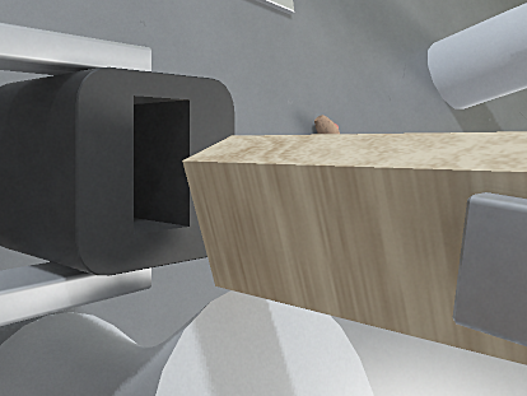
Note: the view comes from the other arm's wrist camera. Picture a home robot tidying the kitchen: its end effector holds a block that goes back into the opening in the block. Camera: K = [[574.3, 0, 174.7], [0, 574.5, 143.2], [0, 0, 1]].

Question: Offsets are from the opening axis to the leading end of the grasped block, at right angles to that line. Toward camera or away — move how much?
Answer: 8.9 mm toward the camera.
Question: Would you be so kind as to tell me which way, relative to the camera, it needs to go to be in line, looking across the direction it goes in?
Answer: Toward the camera
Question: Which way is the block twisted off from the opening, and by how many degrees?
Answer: Counterclockwise, 20°
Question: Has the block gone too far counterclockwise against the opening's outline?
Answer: Yes
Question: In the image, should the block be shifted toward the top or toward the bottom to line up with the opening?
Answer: Toward the top
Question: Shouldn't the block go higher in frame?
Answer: Yes
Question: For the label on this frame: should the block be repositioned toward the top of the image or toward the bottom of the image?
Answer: Top
